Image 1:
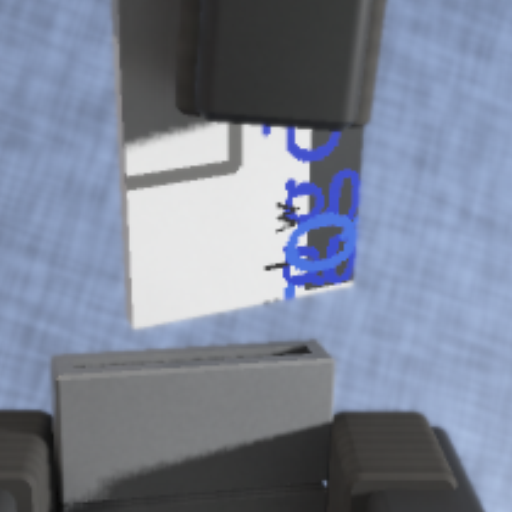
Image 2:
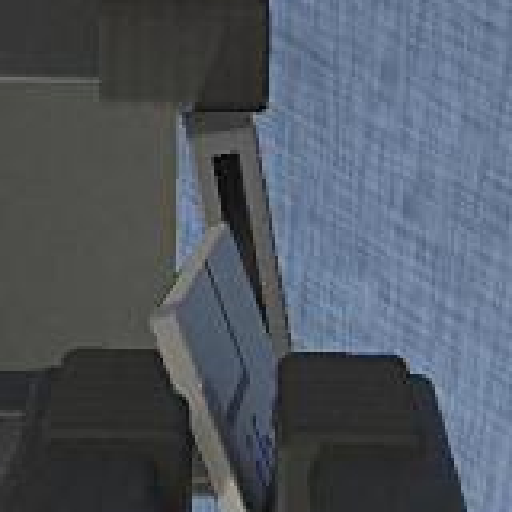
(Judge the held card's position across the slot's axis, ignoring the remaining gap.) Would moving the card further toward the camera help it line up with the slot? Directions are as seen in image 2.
Yes
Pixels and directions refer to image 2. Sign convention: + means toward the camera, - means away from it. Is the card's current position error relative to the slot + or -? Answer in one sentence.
The error is -.
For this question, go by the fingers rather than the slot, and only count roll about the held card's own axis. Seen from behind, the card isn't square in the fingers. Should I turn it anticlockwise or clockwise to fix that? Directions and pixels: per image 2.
clockwise
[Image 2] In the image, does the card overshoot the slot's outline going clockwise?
No.
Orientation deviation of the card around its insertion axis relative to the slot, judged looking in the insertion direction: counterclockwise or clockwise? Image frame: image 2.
counterclockwise
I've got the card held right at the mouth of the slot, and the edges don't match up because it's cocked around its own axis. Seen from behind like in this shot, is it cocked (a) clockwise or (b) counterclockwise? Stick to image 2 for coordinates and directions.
b
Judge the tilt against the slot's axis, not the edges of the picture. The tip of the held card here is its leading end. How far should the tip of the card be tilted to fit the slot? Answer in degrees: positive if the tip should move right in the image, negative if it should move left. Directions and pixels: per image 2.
-10°
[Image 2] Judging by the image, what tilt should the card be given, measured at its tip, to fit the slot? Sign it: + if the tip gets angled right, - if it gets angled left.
-10°
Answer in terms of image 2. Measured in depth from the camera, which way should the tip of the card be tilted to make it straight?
Toward the camera
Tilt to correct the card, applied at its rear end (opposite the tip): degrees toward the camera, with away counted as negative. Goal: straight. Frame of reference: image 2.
-4°
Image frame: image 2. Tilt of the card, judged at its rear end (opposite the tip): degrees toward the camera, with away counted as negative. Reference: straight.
4°
